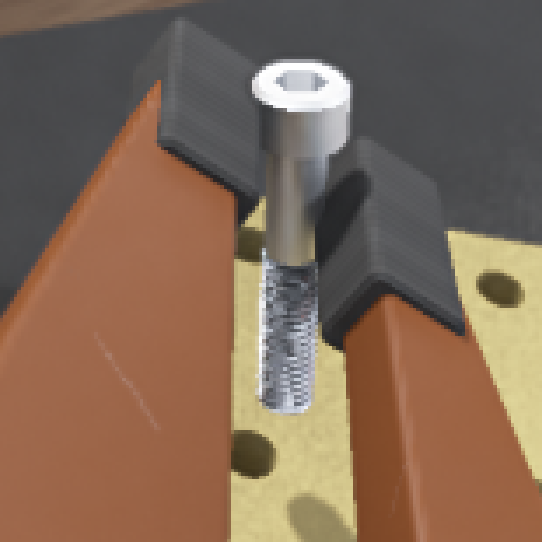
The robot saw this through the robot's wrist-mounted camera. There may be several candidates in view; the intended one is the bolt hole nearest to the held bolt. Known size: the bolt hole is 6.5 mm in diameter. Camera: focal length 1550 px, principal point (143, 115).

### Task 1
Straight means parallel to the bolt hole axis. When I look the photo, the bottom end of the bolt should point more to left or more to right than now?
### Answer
left
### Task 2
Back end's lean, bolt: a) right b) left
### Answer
b
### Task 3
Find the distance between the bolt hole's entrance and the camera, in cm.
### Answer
17.5 cm
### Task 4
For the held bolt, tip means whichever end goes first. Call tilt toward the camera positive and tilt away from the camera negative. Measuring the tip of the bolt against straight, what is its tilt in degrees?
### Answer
+7°
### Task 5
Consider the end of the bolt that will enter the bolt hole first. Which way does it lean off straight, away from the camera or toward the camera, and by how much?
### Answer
Toward the camera, 7°
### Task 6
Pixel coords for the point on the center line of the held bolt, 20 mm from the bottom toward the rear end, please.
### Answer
(293, 240)
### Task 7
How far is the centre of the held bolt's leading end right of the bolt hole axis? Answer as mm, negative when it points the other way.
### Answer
1.5
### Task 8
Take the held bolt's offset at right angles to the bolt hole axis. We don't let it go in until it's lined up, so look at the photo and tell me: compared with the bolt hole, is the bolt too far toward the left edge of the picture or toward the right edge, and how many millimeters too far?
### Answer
Toward the right edge, 1.5 mm
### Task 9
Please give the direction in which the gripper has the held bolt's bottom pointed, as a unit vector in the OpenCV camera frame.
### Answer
[0.00, 0.88, 0.48]
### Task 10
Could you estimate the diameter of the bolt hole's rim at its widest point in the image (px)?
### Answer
60
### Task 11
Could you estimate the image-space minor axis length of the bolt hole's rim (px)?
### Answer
46
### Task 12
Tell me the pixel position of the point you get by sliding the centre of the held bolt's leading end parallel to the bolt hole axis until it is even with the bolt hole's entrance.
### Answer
(262, 456)
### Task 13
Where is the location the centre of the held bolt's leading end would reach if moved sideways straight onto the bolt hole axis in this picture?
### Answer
(271, 395)
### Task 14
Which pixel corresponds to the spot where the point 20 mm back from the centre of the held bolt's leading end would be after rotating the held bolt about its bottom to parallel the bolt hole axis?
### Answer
(335, 268)
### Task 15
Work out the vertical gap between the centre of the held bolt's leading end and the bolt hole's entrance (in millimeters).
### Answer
10.1
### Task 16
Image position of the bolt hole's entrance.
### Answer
(249, 453)
